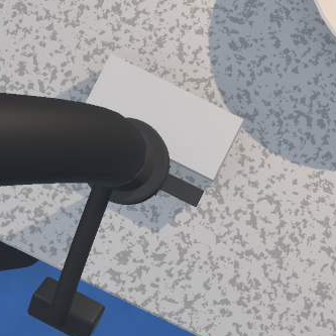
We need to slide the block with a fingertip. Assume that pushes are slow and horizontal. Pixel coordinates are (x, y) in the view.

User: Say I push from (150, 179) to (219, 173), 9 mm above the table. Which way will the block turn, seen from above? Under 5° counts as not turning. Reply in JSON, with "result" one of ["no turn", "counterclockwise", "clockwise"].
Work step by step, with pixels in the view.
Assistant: In the view, it goes mostly right.
The center of mass is at (163, 119).
The push's line passes below the center of mass.
Pushing right, below the center of mass, turns it counterclockwise.
Answer: {"result": "counterclockwise"}
